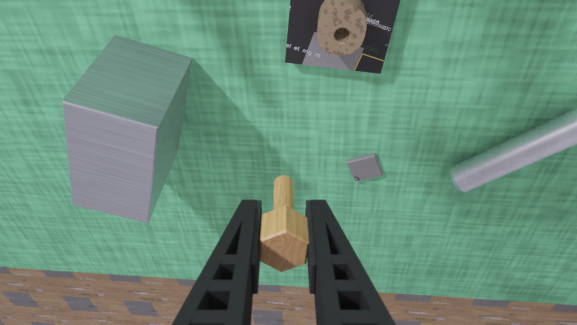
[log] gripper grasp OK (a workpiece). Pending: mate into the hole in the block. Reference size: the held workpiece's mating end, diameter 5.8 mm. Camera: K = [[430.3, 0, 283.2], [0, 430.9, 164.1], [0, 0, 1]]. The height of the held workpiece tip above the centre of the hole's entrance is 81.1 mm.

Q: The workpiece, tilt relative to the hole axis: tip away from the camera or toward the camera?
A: away

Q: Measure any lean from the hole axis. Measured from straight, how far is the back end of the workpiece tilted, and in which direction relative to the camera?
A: 14°, toward the camera

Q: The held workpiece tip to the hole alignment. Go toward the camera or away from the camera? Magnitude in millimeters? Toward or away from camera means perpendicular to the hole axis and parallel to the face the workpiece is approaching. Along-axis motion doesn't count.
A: toward, 7 mm

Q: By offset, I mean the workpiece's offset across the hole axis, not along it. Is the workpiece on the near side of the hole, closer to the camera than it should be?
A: No

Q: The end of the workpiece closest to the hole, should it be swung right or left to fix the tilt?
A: It should be swung right.

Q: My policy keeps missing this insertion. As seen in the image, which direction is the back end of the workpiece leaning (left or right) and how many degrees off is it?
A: Right, 5 degrees
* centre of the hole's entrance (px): [342, 35]
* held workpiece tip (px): [283, 183]
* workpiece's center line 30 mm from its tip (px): [283, 249]
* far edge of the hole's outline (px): [341, 42]
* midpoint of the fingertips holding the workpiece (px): [283, 213]
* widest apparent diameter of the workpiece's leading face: 19 px
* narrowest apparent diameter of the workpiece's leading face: 16 px
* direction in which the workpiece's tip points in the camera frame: [0.00, -0.49, 0.87]
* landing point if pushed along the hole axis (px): [301, 49]
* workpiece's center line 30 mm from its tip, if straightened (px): [272, 269]
